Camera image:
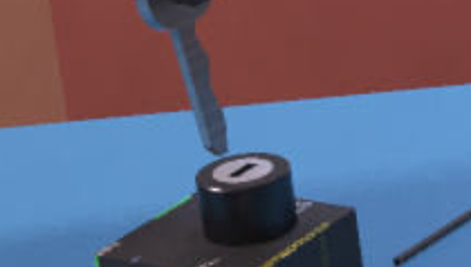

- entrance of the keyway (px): (242, 170)
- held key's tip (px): (221, 153)
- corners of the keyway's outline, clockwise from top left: (226, 176), (248, 163), (258, 164), (236, 178)
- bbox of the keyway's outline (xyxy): [226, 163, 258, 178]
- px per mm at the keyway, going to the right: 4.6
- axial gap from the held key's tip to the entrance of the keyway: 3.8 mm
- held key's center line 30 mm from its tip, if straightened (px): (201, 28)
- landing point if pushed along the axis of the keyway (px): (224, 169)

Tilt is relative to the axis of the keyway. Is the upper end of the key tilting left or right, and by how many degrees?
Left, 7 degrees

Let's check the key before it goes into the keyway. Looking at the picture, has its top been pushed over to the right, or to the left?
Left

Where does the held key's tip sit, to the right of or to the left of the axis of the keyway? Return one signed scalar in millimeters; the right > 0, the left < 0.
-3.9

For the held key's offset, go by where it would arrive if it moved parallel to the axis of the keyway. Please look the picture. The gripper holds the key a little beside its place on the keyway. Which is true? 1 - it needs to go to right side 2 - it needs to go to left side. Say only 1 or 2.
1

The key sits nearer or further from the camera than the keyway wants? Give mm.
Further, 2.3 mm.

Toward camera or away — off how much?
2.3 mm away from the camera.

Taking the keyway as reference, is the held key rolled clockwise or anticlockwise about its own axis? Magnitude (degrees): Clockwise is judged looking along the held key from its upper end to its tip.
Unclear from this view: somewhere between 19° clockwise and 13° anticlockwise. A closer look or another angle would help.

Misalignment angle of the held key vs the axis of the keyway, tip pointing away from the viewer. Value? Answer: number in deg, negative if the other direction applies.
-6

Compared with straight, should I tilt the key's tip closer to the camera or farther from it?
Farther from the camera.
